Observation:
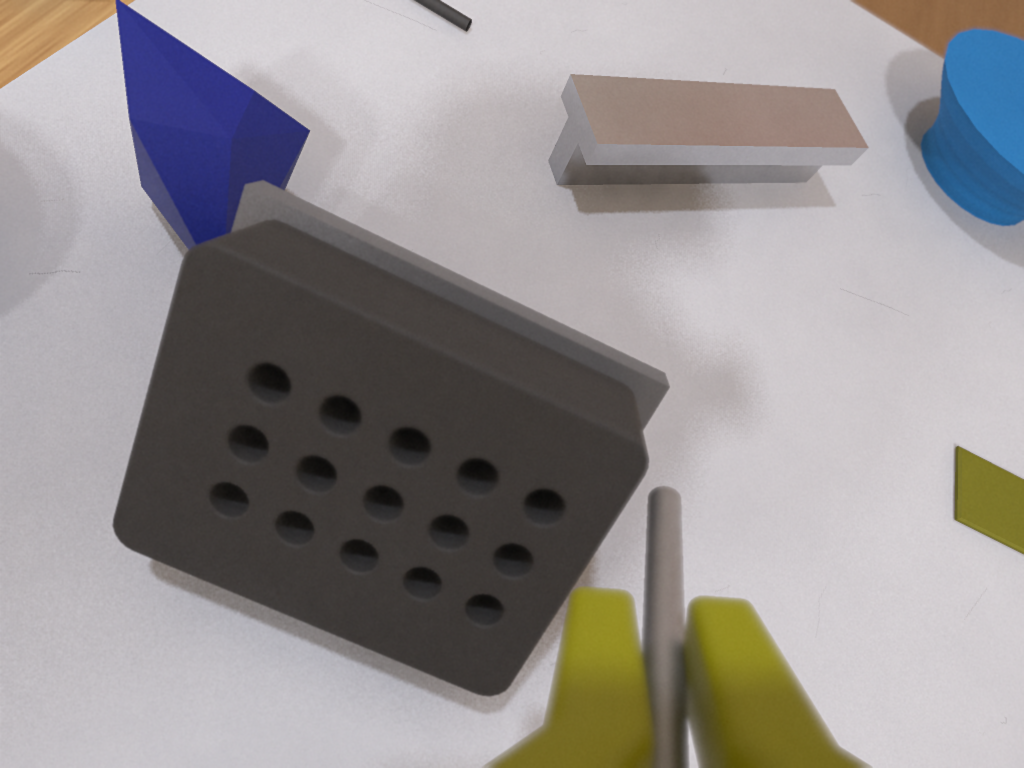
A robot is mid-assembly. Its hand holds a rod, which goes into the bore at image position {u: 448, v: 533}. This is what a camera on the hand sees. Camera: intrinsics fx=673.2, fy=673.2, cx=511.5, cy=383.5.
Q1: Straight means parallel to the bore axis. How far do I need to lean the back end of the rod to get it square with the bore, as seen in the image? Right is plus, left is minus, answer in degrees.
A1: 6.7°

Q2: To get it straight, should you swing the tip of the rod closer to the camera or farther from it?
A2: farther

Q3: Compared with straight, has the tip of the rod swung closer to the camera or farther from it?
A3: closer

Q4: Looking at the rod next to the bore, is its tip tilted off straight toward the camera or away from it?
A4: Its tip is tilted off toward the camera.

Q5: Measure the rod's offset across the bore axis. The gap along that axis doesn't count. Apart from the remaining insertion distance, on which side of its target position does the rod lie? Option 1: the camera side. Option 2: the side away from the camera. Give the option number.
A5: 1

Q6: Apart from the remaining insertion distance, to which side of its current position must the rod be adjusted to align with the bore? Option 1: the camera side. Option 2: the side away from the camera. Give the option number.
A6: 2

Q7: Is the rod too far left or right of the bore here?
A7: right

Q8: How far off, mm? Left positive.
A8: -29 mm
